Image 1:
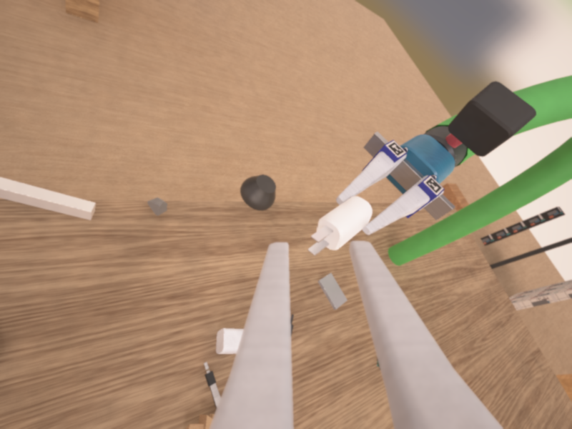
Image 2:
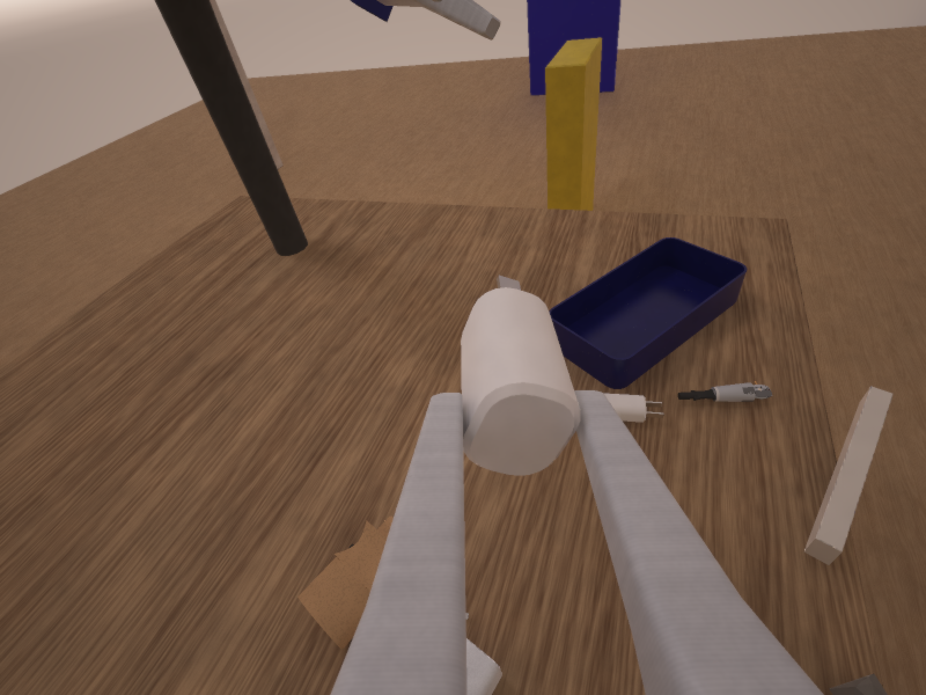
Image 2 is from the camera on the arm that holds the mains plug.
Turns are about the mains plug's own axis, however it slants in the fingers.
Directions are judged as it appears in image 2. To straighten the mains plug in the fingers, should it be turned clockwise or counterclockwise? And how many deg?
Counterclockwise, 20°

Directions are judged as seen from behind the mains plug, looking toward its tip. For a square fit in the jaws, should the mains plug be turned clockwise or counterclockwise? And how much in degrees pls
Counterclockwise, 20°

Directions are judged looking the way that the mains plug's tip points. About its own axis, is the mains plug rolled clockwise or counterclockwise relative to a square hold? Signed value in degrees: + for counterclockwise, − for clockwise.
-20

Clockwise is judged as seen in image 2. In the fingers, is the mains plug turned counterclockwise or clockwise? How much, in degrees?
Clockwise, 20°
